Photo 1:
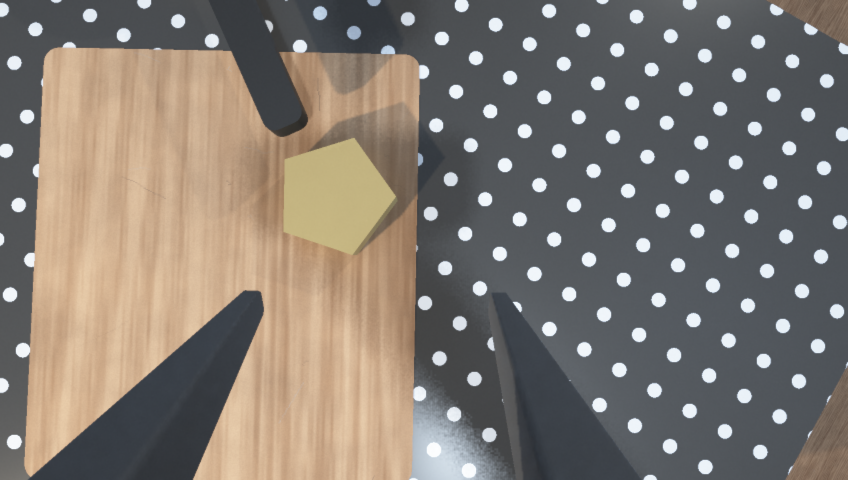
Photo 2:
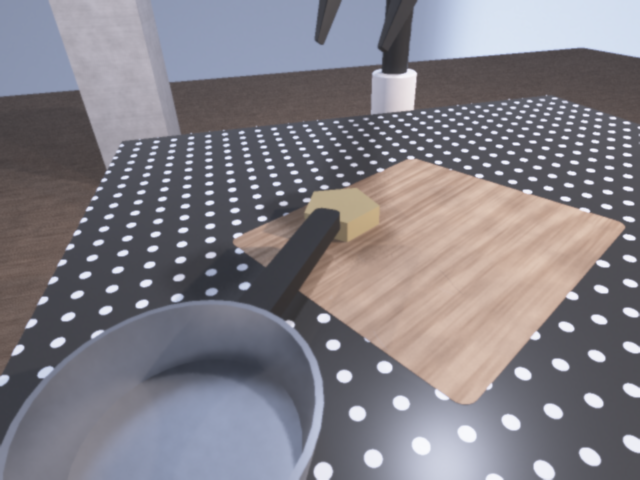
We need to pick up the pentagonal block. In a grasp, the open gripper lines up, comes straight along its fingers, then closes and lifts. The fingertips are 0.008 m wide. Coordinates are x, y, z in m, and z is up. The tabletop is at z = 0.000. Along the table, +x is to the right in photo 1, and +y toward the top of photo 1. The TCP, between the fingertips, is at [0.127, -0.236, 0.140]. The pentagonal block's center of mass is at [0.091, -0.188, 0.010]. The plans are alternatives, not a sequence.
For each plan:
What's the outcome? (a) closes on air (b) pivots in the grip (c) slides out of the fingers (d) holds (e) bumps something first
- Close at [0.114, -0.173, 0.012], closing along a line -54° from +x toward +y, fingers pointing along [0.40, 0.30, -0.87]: e
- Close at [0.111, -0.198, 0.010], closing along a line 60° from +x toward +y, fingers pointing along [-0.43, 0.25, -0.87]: d
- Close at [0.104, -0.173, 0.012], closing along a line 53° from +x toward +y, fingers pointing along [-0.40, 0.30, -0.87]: e
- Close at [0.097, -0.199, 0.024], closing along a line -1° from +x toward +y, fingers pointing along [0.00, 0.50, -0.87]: a
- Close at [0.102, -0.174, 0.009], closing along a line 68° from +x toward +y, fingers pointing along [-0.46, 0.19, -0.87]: e
